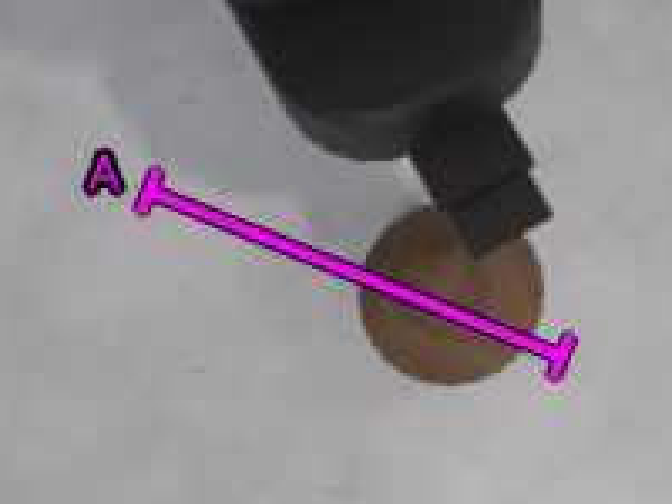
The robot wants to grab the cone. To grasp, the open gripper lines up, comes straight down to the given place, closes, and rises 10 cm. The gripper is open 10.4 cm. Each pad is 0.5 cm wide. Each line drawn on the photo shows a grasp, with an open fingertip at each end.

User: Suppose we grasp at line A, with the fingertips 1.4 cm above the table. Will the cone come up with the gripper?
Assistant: No.
